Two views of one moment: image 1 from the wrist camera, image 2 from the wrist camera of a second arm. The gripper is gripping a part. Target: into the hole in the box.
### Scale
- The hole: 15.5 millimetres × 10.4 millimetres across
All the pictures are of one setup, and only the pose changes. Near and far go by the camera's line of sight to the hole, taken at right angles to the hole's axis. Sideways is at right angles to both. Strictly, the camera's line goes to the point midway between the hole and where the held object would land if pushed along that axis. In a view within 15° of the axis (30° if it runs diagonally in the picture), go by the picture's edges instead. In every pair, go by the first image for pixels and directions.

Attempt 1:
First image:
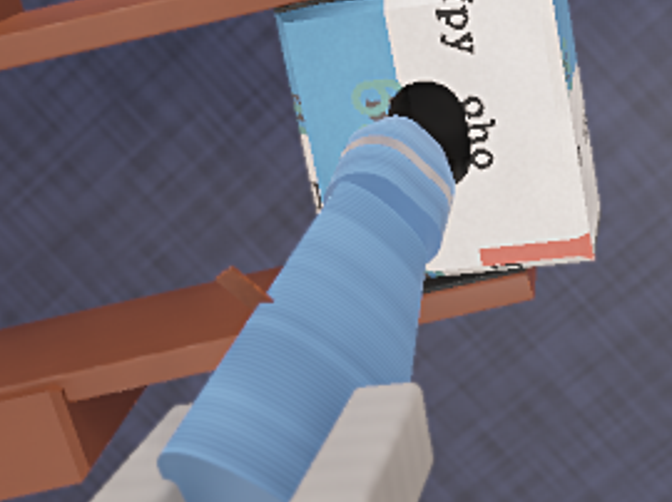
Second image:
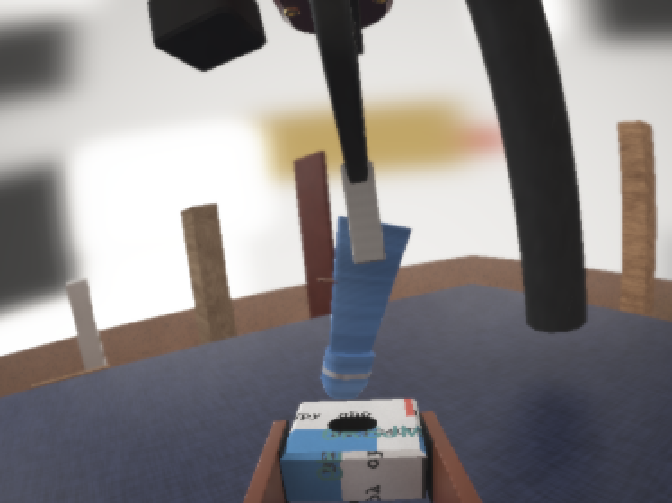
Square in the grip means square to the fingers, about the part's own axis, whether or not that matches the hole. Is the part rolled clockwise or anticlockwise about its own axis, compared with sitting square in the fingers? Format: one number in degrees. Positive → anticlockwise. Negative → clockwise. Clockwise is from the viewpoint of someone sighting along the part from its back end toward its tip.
30

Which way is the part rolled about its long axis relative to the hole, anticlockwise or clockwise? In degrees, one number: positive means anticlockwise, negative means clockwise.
30

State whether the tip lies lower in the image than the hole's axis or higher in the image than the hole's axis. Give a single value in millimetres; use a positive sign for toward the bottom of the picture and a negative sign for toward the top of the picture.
-2.5

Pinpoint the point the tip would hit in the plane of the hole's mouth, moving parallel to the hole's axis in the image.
(427, 118)

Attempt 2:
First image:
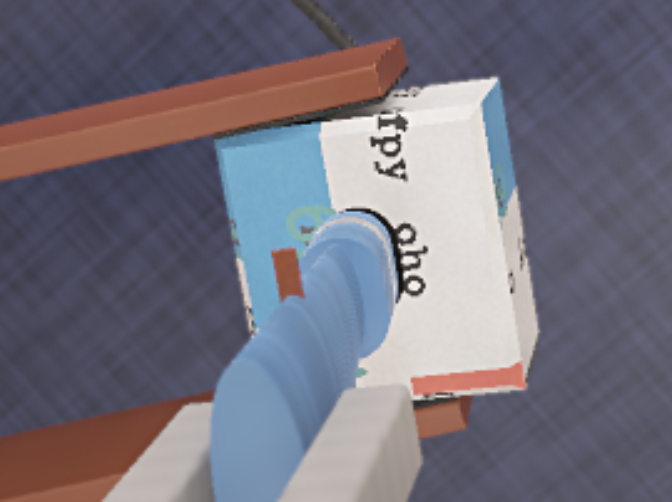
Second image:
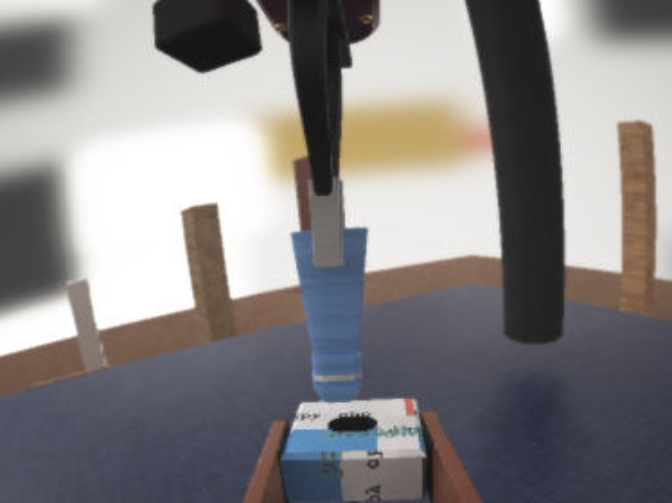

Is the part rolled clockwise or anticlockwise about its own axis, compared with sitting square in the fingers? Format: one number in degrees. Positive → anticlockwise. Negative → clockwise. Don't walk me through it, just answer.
0

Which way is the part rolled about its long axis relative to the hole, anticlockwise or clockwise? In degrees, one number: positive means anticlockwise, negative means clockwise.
0

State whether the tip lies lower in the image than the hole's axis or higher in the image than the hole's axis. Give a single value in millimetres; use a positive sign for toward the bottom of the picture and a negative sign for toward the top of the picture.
-4.2

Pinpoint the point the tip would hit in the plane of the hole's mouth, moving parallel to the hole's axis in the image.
(377, 233)

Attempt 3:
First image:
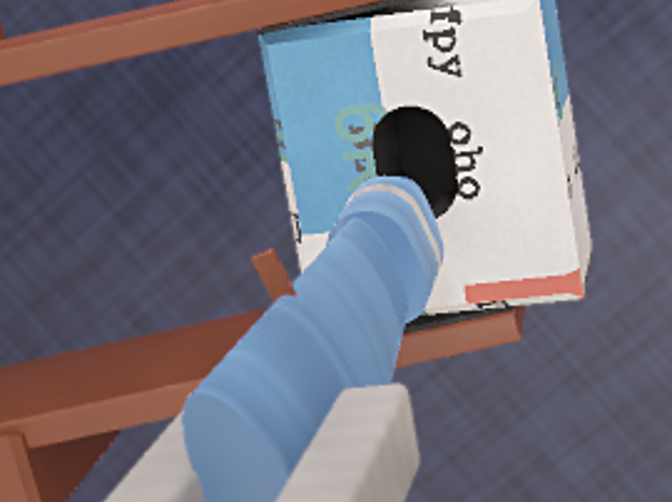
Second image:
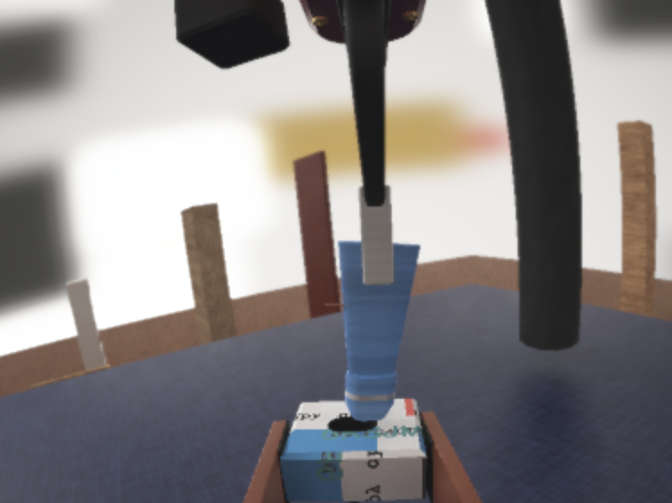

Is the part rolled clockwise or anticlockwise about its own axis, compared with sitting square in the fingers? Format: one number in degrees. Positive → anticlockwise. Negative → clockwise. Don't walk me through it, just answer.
13

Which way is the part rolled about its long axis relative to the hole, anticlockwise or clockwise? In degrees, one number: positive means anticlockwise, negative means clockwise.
13

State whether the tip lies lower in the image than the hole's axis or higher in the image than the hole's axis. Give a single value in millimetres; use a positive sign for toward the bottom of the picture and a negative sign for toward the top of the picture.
5.3

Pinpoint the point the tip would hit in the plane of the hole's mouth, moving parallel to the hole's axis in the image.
(411, 203)

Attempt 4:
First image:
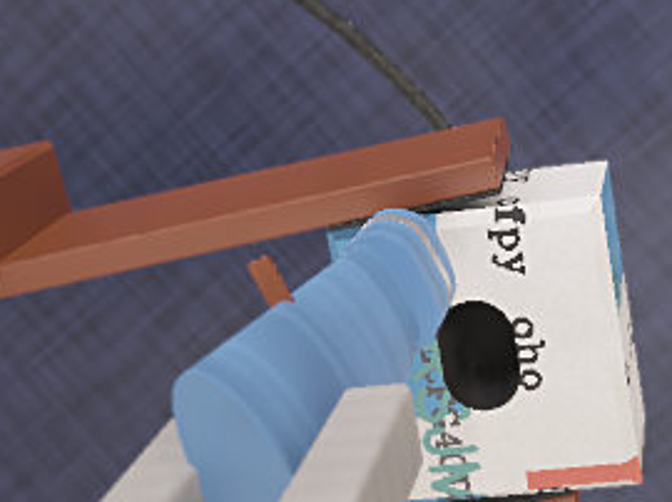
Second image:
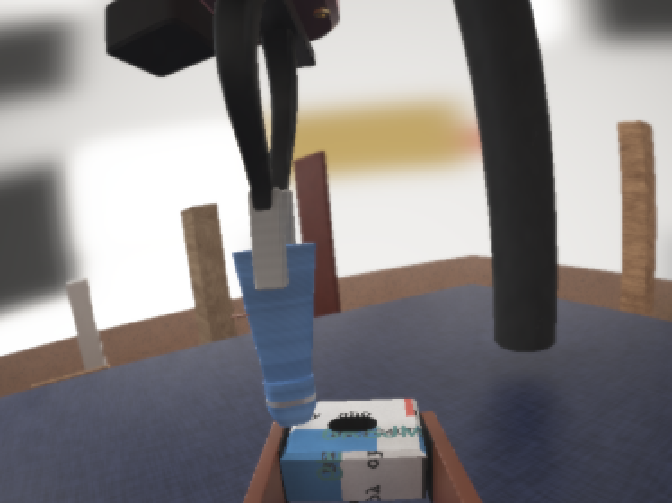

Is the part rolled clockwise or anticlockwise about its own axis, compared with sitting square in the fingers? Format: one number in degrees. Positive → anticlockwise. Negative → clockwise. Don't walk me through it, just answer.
20

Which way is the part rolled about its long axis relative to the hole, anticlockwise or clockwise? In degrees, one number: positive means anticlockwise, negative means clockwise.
20

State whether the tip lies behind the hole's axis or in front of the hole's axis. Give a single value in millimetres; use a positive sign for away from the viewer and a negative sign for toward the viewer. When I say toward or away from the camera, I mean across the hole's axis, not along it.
-11.5

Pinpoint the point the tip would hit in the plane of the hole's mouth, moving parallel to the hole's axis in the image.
(424, 237)
